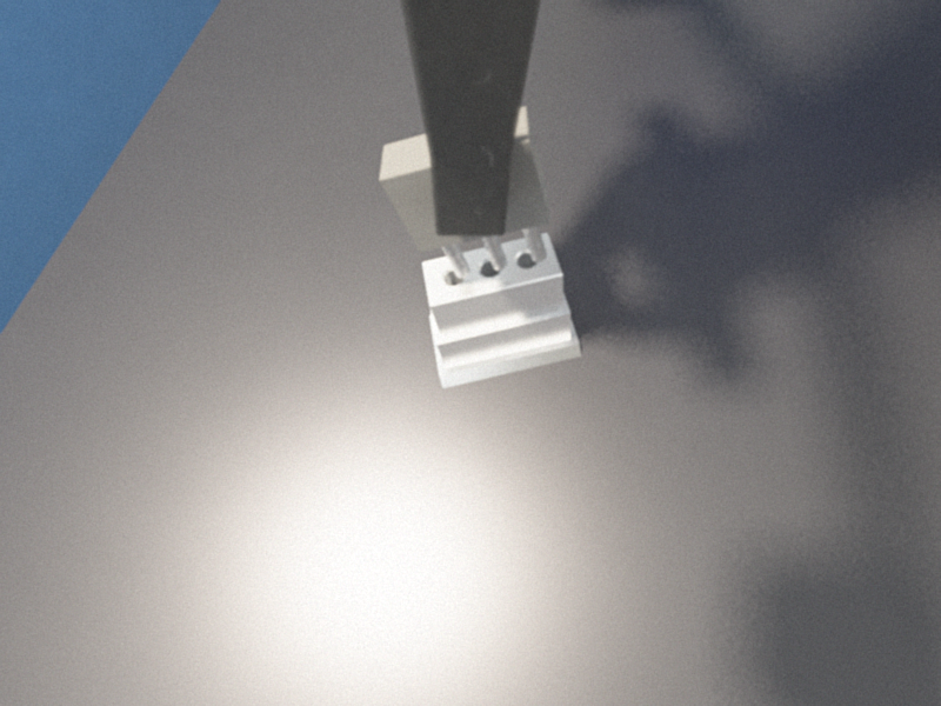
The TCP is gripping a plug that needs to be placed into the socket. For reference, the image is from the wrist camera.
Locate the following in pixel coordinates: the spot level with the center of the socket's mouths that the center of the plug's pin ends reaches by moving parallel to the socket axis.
(502, 277)

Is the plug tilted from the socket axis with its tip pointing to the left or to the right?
right

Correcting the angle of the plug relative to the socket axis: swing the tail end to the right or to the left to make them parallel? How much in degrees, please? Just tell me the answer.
right, 9 degrees

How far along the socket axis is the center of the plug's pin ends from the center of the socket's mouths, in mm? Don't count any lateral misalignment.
6 mm

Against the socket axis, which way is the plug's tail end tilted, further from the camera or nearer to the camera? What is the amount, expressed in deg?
further, 3 degrees

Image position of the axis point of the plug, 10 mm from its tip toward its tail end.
(491, 241)

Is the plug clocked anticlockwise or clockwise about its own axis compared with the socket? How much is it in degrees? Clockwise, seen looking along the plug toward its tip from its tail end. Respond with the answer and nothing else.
clockwise, 10 degrees

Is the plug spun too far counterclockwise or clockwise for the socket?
Clockwise

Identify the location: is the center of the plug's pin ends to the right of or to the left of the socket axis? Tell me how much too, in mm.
right, 3 mm

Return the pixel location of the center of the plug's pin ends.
(500, 263)

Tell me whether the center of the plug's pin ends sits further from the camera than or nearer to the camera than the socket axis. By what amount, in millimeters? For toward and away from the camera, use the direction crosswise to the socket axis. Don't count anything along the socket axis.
nearer, 5 mm

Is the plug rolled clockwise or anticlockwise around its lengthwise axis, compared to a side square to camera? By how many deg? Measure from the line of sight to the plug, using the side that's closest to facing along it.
clockwise, 15 degrees
